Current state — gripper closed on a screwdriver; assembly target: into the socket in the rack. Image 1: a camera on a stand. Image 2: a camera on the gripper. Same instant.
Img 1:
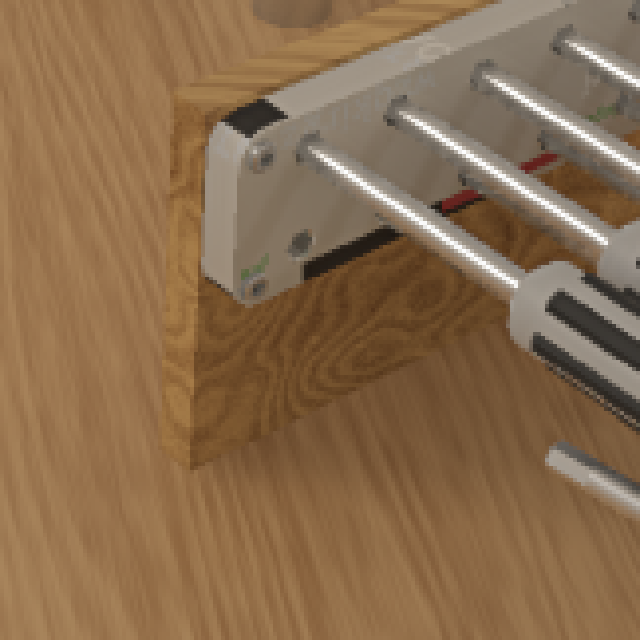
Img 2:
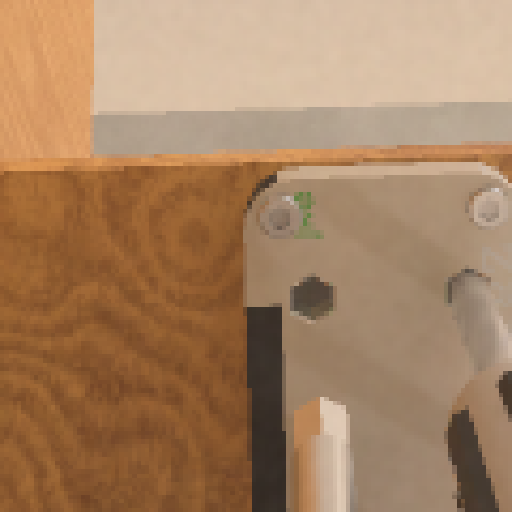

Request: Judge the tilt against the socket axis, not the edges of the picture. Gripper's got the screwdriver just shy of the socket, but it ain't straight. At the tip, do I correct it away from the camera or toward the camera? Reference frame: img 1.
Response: Away
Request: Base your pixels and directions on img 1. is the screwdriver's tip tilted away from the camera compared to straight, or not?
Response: no
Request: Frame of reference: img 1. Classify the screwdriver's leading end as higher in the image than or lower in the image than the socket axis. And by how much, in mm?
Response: 5.3 mm lower
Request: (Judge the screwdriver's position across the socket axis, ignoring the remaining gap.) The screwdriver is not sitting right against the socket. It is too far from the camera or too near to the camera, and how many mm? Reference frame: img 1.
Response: Too near to the camera, by 5.2 mm.
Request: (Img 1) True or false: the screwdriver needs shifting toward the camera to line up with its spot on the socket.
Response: False
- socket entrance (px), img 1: (301, 245)
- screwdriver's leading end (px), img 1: (553, 454)
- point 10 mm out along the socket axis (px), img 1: (333, 267)
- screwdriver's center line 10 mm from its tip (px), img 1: (595, 478)
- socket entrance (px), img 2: (312, 299)
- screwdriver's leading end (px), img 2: (320, 421)
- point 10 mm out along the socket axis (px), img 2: (313, 316)
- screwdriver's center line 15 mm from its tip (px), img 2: (323, 483)
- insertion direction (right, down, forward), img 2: [-0.17, -0.12, 0.98]
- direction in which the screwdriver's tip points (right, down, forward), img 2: [-0.16, -0.24, 0.96]
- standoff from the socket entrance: 81.6 mm
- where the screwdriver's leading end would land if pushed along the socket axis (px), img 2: (310, 252)
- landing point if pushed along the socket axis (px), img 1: (274, 258)
